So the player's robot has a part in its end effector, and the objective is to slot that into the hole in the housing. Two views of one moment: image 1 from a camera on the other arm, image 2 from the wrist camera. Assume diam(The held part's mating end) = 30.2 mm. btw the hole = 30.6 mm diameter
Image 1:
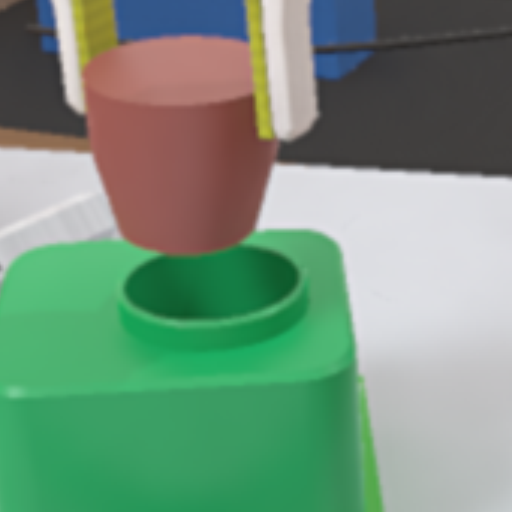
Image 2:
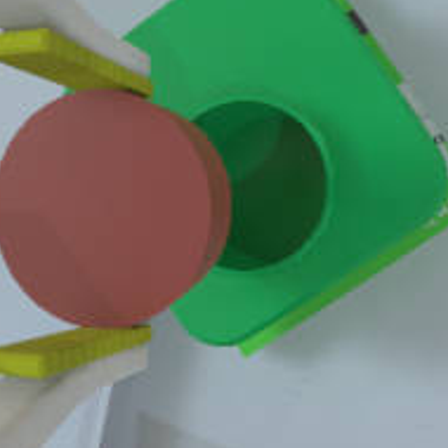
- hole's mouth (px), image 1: (211,280)
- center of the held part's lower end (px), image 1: (187,223)
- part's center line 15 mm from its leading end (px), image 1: (184,139)
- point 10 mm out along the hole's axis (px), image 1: (207,227)
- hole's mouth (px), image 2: (242,185)
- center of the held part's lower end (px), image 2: (163,201)
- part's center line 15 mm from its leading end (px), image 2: (129,205)
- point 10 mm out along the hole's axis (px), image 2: (227,183)
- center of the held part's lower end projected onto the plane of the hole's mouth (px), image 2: (192,202)
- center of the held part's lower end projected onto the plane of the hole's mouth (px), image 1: (194,306)

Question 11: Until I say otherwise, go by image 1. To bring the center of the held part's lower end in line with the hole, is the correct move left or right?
right

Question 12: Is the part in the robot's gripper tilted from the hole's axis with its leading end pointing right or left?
left

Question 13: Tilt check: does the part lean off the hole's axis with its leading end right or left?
left

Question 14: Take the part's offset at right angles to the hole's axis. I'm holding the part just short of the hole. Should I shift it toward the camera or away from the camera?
I should shift it away from the camera.

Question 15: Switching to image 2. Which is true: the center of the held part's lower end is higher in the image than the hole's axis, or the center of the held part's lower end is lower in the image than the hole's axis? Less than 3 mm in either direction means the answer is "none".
lower

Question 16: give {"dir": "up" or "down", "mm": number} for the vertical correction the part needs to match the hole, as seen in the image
{"dir": "up", "mm": 4}
